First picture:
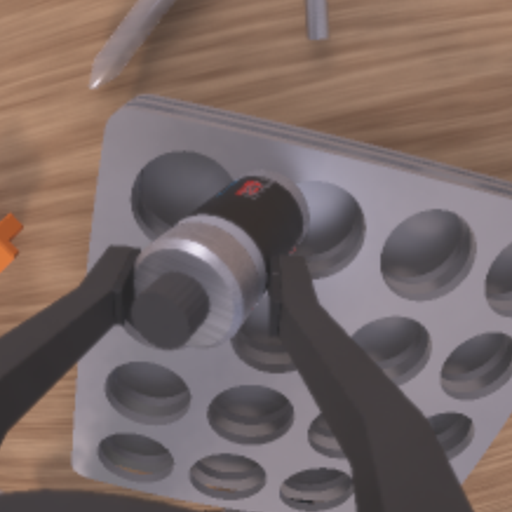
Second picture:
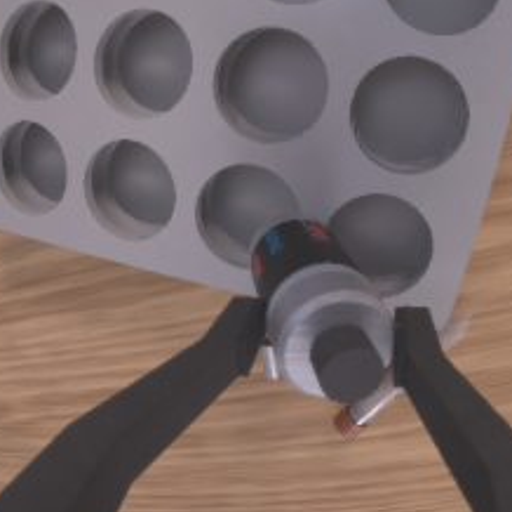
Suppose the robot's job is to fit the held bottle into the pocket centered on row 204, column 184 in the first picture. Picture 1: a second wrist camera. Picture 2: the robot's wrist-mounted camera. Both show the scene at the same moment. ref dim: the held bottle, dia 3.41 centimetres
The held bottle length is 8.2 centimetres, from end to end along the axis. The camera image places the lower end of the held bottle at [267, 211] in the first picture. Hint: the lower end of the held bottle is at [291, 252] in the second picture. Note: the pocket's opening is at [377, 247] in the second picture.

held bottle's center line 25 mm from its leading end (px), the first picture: [243, 236]
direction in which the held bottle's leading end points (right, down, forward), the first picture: [0.41, -0.29, 0.86]
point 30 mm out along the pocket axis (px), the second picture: [376, 280]
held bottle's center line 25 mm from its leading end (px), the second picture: [305, 280]
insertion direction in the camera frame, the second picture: [0.08, -0.34, 0.94]
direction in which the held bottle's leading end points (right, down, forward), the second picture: [-0.26, -0.34, 0.90]
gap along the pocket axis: 6.3 mm
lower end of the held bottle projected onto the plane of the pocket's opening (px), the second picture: [294, 246]
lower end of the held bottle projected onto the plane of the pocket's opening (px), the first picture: [267, 205]
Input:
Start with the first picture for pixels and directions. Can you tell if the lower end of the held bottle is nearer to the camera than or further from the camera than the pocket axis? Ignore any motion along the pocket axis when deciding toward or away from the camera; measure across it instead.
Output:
nearer
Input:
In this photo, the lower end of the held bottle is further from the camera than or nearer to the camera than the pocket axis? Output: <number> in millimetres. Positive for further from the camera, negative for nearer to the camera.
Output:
-5.2
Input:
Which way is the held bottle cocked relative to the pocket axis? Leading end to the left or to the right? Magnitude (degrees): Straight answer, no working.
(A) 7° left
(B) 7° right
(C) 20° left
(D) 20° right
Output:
D
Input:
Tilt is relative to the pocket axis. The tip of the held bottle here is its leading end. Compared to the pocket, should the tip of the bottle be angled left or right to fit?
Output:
Left.
